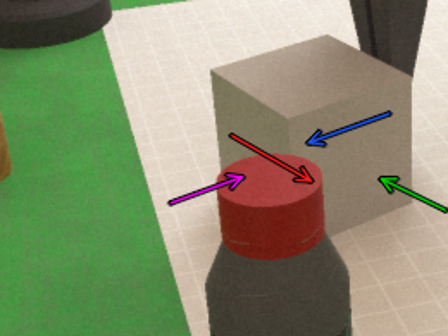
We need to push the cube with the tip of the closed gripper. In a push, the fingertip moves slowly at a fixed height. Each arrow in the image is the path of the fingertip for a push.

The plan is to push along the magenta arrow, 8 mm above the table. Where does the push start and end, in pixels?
From (170, 203) to (242, 177)

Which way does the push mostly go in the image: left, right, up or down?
right

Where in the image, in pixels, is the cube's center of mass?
(312, 137)

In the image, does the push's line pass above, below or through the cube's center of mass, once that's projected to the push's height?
Above it

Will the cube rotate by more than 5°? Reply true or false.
true
